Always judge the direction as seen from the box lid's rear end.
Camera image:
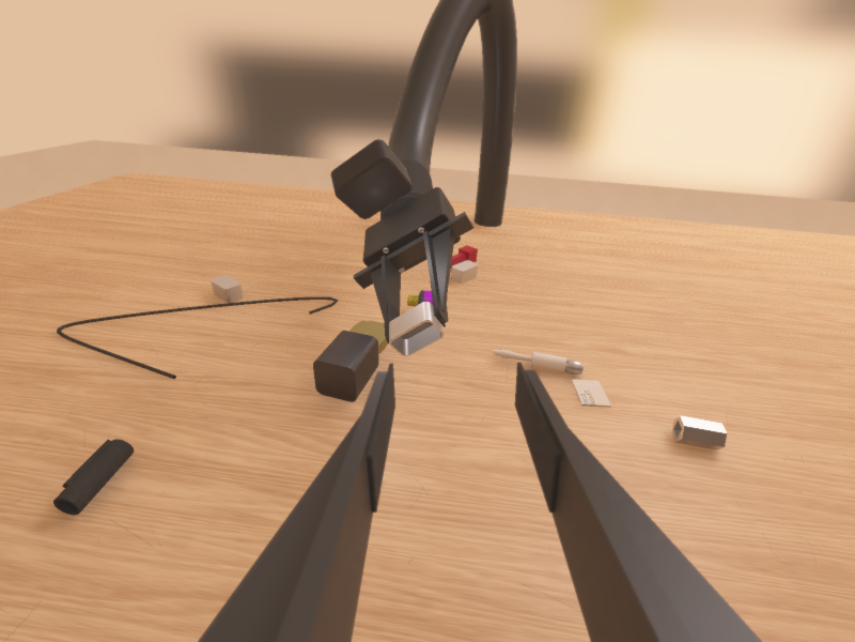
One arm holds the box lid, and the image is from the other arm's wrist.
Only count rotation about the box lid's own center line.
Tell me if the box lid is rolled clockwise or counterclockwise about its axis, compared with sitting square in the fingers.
clockwise
